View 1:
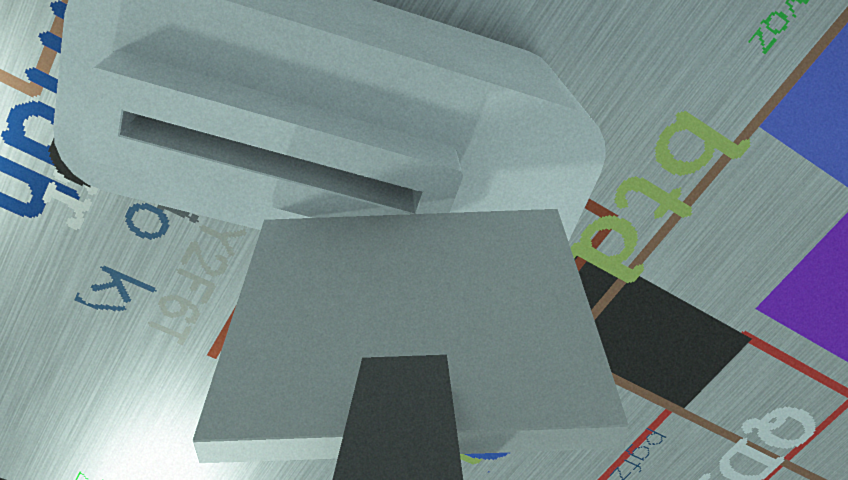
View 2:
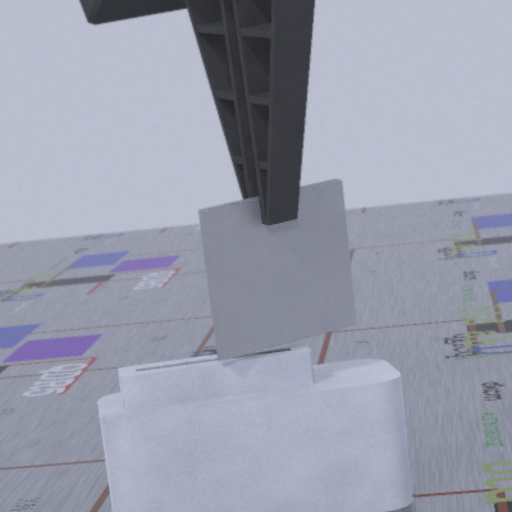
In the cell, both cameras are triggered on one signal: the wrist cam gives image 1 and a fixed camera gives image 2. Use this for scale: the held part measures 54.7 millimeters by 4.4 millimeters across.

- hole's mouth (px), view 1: (276, 165)
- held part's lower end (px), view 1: (411, 223)
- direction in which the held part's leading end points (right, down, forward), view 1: [-0.02, -0.54, 0.84]
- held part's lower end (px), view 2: (288, 340)
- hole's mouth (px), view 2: (214, 359)
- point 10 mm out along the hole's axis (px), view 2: (210, 331)
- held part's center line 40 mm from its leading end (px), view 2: (275, 230)
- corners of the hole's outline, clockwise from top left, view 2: (136, 368), (289, 347), (291, 350), (137, 371)
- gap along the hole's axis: 3.5 mm
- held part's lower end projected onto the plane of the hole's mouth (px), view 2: (289, 350)
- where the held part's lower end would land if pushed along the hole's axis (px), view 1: (410, 215)
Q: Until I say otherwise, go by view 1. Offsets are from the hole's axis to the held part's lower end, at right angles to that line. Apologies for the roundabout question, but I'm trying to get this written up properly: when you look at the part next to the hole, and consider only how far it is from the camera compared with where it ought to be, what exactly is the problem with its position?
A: It's too far from the camera
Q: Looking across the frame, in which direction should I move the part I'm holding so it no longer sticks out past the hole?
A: To the left.
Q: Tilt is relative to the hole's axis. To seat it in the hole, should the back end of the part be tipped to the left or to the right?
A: right
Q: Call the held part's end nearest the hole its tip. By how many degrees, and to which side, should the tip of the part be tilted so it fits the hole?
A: 2.1° to the left
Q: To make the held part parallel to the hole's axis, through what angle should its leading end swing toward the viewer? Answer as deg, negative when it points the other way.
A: -5.2
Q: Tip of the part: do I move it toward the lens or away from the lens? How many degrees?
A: Away from the lens, 5.2°
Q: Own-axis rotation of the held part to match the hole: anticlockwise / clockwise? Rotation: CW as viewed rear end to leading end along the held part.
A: clockwise
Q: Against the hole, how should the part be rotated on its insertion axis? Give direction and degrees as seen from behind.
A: Clockwise 20.4°
